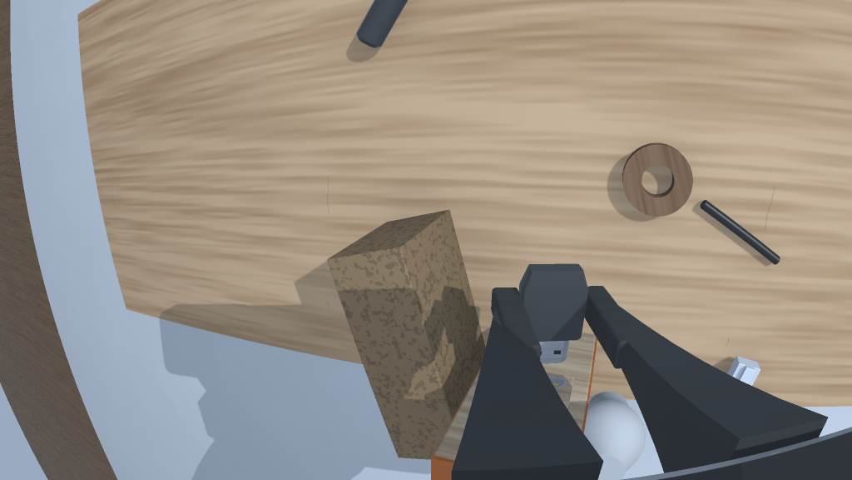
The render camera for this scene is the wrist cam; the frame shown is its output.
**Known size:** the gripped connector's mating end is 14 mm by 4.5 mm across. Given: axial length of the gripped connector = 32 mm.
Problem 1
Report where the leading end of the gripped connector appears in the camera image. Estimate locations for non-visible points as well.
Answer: [544, 360]

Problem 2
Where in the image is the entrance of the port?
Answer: [541, 380]

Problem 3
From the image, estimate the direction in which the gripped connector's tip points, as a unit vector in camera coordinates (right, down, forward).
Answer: [0.00, 0.94, 0.33]

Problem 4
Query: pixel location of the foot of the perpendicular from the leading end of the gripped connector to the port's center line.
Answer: [544, 360]

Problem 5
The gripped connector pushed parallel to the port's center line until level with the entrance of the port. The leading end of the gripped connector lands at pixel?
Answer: [541, 380]

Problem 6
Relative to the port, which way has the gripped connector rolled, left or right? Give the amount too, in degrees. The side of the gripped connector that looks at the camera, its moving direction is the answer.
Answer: Right, 22°

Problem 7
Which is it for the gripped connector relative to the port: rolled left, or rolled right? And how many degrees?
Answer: Right, 22°

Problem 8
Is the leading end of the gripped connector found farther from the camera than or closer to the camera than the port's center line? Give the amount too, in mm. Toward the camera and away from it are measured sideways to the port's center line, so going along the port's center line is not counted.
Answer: Closer, 0.1 mm
